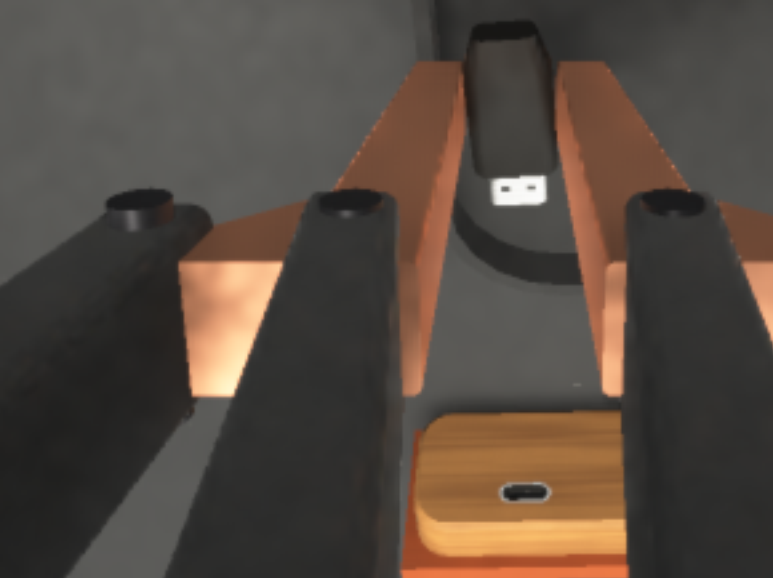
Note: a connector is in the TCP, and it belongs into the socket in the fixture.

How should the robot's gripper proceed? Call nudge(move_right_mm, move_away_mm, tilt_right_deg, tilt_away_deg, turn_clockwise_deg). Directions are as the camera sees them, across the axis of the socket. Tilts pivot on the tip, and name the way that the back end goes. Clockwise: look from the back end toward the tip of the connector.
nudge(-0.7, 0.4, 3, 0, 0)
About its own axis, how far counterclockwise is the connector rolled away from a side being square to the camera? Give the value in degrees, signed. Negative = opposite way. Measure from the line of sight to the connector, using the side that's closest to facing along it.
-3
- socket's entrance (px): [525, 492]
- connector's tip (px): [519, 200]
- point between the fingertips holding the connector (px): [510, 97]
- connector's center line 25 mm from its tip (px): [506, 57]
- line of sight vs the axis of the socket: 33°
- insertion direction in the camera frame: [0.03, 0.82, 0.57]
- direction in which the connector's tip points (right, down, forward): [0.08, 0.82, 0.57]
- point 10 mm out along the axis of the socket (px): [524, 461]
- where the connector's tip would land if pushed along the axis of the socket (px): [528, 494]
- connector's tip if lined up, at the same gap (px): [515, 198]
